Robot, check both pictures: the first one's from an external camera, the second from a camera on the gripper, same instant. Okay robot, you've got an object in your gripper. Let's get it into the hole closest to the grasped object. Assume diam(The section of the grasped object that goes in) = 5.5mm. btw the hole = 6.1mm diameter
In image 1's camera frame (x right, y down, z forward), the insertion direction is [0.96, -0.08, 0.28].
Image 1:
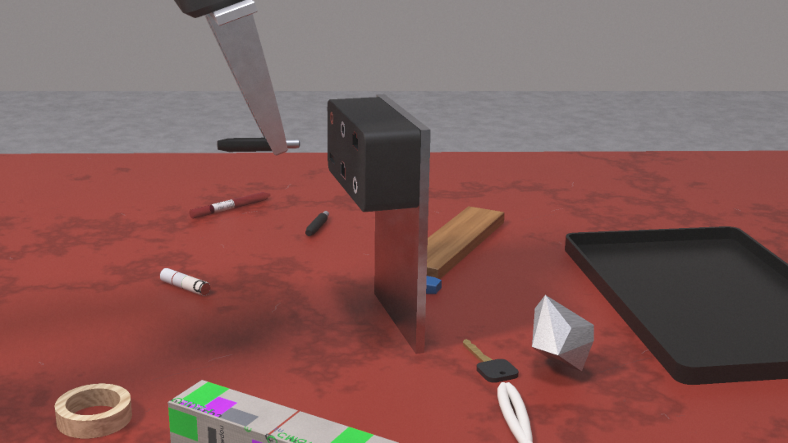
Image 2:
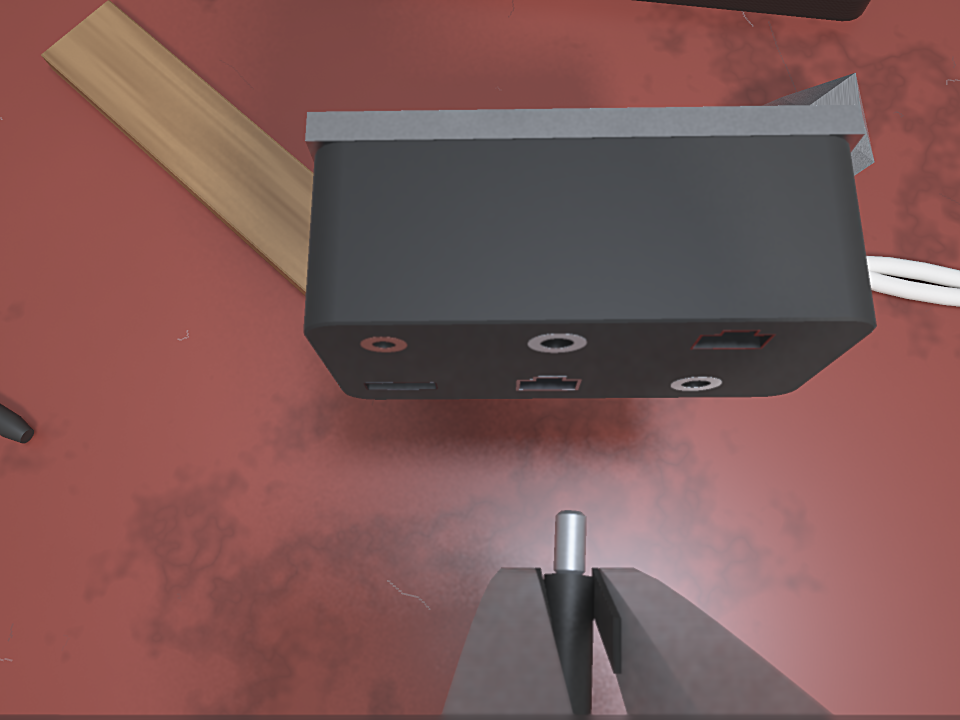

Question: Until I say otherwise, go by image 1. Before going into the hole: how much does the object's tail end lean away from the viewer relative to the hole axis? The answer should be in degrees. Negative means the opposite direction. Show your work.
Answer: If it were straight, the object would be seen about 79° from end-on
It's seen about 82° from end-on
Its tail end leans 82 - 79 = 3° away from the viewer, so its tip points toward the viewer
Answer: +3

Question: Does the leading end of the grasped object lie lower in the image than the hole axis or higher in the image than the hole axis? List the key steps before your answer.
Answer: Tip at (299, 143), hole at (343, 129)
Gap along the axis ≈ 29.1 mm
Pushed straight in, it lands at (343, 141)
Its miss has a component of 11.6 px toward the bottom of the picture
Scale that way ≈ 1.56 px/mm
Offset = 11.6 / 1.56 = 7.4 mm
Answer: lower

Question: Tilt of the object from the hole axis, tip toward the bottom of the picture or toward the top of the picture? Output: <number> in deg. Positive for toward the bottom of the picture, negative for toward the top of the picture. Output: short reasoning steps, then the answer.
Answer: Tip at (299, 143)
50 mm back along its center line: (220, 145)
If it were straight, that would be at (220, 148)
The difference has a component of 3.8 px toward the top of the picture
At about 1.61 px/mm, that's 3.8 / 1.61 = 2.4 mm
Its tail end leans asin(2.4 / 50) = 3° that way, so its tip points toward the bottom of the picture
Answer: +3
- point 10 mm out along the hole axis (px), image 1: (327, 130)
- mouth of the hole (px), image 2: (557, 343)
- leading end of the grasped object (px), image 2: (571, 511)
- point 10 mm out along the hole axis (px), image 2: (558, 397)
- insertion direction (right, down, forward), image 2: [0.00, -0.96, 0.30]
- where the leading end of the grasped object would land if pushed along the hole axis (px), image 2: (565, 355)
